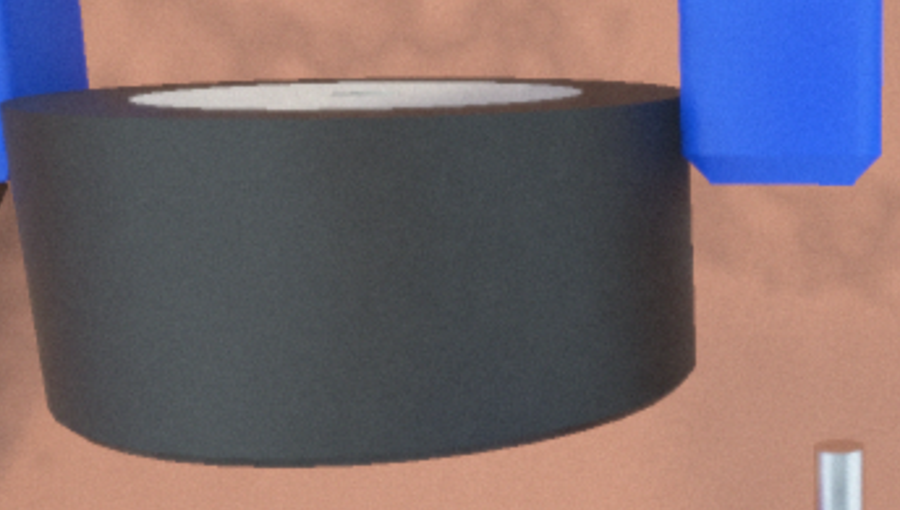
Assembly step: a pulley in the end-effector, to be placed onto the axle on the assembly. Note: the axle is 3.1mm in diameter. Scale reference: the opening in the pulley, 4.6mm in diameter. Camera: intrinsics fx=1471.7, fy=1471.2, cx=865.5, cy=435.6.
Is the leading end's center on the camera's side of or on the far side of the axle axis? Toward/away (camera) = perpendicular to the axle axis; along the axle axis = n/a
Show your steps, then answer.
Leading end at (392, 379), axle at (839, 446)
Gap along the axis ≈ 0.2 mm
Pushed straight on, it lands at (392, 381)
Its miss has a component of 86.4 px away from the camera
Scale that way ≈ 4.11 px/mm
Offset = 86.4 / 4.11 = 21.0 mm
Final answer: far side
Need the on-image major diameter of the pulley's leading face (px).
646
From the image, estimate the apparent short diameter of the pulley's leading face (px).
149
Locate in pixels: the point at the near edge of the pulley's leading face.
(348, 470)
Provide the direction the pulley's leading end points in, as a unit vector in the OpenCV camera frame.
[0.00, 0.96, 0.29]
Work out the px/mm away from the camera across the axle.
5.6
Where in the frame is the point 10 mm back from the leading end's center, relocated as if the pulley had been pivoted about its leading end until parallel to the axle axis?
(378, 235)
